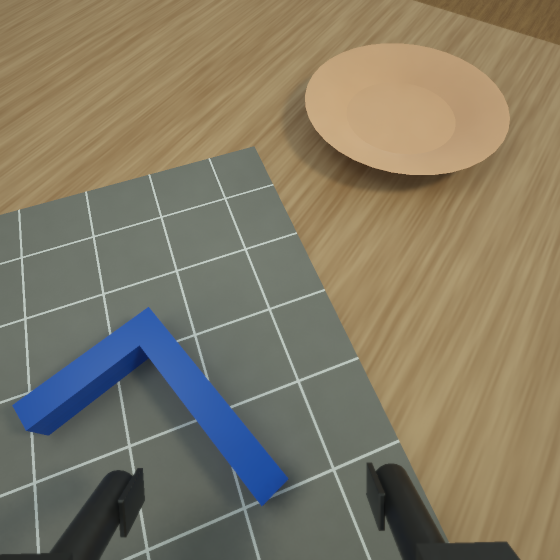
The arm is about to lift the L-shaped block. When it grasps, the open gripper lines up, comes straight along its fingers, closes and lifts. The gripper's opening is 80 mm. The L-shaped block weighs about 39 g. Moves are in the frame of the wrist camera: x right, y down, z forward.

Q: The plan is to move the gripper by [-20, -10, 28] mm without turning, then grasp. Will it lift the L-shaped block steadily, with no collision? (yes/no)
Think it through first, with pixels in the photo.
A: Open fingertips: [120, 425] and [304, 420]
Their height above the table: 19 mm
Way in: clear.
The fingers overlap it by 3 mm from their tips.
They meet a corner or a slope.
That's too steep for friction to hold.
Answer: no

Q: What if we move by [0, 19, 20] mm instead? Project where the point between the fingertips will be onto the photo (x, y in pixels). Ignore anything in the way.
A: [258, 500]

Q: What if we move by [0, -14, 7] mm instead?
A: [256, 435]

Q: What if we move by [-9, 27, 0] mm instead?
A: [231, 556]

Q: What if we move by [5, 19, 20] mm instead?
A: [269, 500]
